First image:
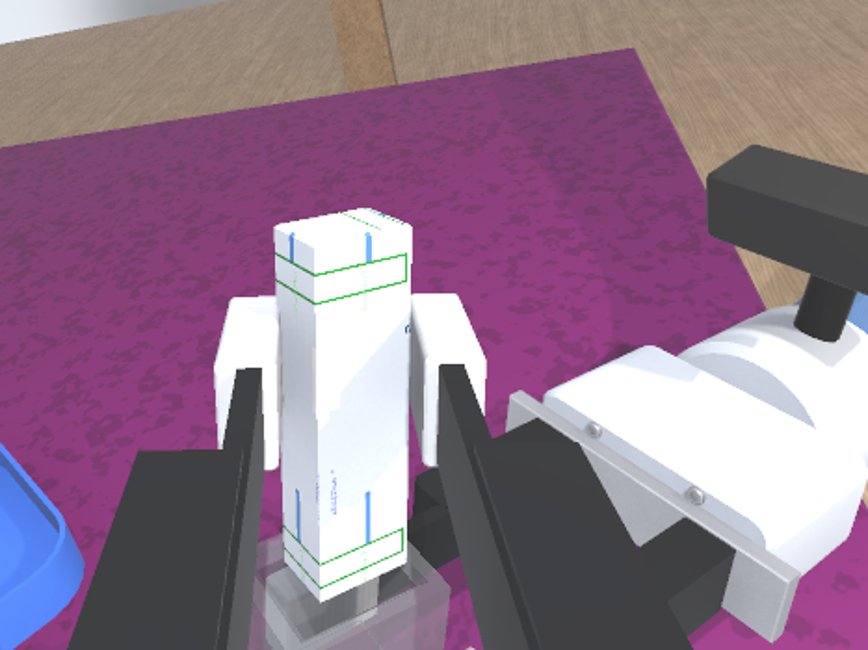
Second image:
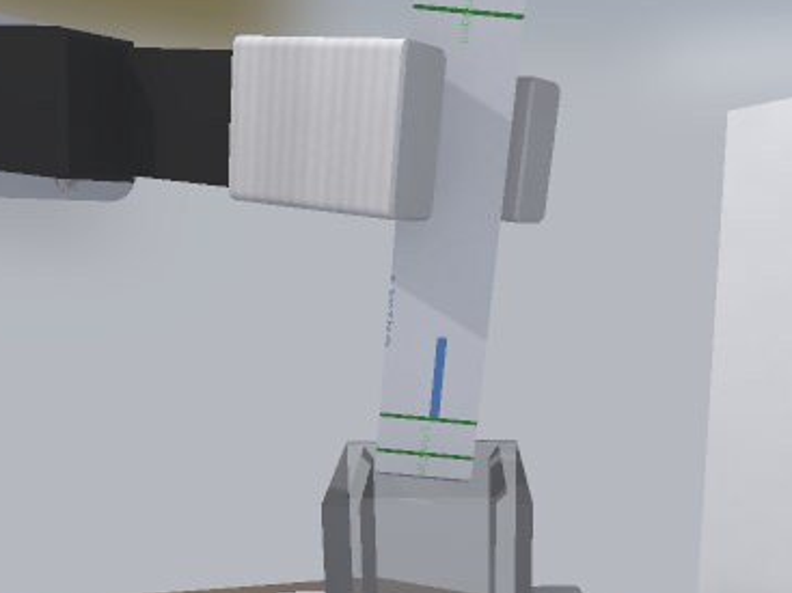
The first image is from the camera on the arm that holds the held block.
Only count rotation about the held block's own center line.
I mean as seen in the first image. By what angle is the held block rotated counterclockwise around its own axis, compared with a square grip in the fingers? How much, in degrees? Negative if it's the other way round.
31
